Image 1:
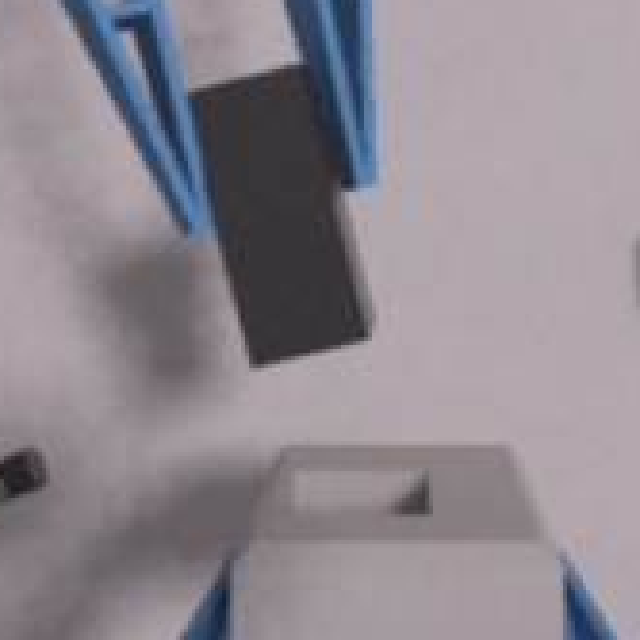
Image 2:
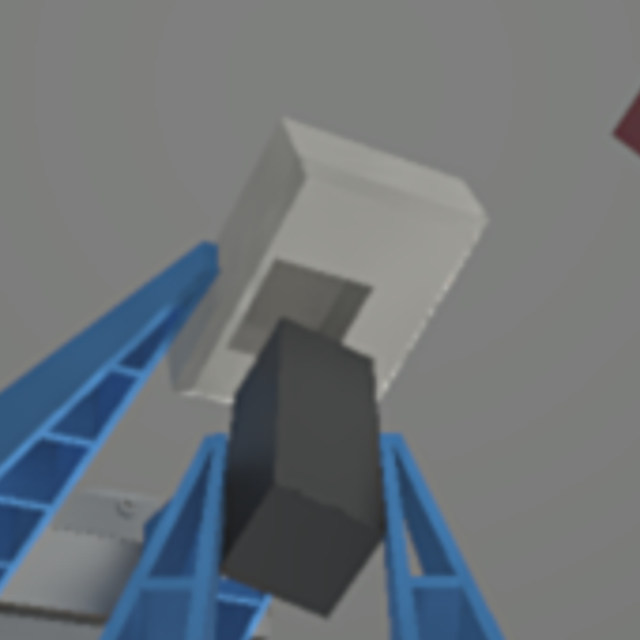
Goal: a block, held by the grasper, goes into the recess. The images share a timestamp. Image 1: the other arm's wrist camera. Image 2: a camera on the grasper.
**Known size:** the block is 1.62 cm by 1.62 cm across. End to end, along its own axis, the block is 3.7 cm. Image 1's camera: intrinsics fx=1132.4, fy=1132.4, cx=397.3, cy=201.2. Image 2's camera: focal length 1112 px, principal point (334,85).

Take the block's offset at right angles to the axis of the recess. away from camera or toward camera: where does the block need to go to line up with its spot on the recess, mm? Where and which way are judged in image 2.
away from camera, 6 mm
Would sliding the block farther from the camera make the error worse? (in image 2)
No
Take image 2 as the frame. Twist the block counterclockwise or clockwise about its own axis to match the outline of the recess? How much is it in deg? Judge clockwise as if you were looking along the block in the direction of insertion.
Counterclockwise, 2°
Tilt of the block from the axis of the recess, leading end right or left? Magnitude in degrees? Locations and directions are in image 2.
Right, 11°
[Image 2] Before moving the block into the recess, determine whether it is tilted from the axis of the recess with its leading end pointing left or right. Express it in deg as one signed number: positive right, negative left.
11
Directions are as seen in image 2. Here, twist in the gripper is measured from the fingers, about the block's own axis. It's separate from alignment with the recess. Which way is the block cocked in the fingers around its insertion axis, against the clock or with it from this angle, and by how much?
With the clock, 28°
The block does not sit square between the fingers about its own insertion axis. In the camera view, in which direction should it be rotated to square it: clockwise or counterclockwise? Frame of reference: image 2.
Counterclockwise
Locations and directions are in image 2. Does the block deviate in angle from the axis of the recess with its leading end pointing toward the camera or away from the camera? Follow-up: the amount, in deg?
Away, 10°
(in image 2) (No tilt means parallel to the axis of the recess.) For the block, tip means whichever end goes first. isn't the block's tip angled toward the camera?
no
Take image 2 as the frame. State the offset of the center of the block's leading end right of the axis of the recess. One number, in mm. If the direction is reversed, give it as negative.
-3
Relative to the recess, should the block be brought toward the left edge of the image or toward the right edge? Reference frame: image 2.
It should be brought toward the right edge.
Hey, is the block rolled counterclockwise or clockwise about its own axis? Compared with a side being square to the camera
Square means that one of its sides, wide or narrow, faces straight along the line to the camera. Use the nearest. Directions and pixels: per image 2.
Clockwise
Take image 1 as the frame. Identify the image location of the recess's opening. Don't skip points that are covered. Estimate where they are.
(357,492)
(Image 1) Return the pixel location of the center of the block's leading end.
(317,344)
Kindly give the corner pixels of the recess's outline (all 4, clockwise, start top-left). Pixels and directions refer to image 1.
(292,472), (428,472), (432,515), (277,515)
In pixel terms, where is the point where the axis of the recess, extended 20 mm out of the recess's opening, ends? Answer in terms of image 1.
(357,347)
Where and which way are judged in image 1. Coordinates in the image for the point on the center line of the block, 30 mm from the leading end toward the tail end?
(262,133)
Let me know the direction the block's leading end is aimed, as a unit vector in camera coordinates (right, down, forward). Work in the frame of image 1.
[0.25, 0.97, 0.04]
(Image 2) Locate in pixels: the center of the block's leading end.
(303,375)
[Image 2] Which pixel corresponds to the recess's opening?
(300,317)
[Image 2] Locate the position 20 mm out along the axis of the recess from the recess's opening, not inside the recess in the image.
(327,395)
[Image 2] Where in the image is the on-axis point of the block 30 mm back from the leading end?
(302,511)
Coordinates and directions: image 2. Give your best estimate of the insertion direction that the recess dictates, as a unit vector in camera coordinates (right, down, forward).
[-0.24, -0.43, 0.87]
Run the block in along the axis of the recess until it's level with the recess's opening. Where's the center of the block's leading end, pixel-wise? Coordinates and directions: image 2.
(277,299)
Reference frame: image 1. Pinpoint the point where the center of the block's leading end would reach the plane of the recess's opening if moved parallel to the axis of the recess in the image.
(317,487)
